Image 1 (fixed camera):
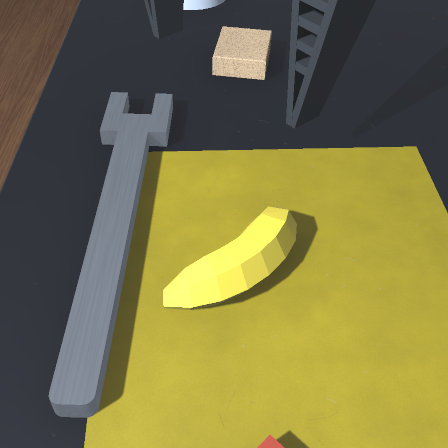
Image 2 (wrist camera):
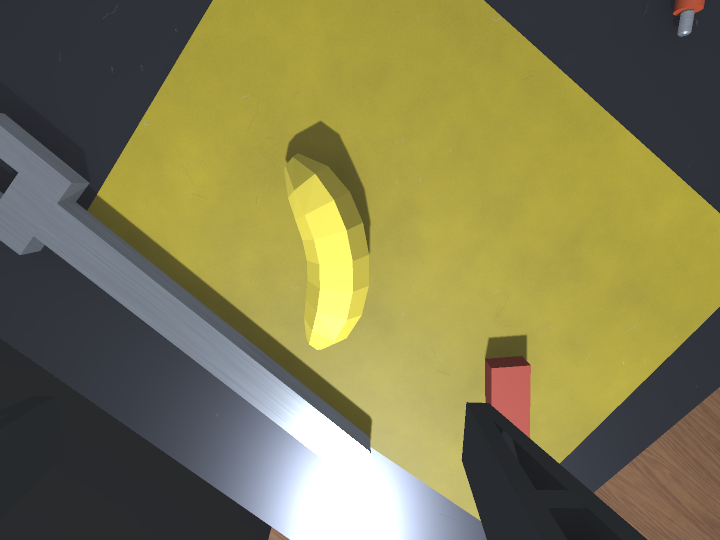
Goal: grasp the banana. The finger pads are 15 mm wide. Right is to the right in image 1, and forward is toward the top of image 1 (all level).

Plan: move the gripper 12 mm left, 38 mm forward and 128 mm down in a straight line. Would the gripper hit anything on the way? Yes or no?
Yes
